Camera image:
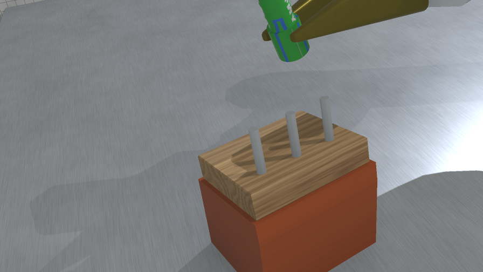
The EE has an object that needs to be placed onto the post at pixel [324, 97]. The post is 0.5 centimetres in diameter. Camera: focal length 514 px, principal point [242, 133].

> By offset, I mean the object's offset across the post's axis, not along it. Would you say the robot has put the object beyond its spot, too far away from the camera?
No
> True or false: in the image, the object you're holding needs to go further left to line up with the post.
False
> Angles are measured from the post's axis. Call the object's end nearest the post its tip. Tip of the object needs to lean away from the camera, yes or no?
No
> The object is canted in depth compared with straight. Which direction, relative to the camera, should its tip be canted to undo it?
Toward the camera
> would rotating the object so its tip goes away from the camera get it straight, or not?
no
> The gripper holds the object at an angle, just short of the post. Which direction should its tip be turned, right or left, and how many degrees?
Left, 11 degrees
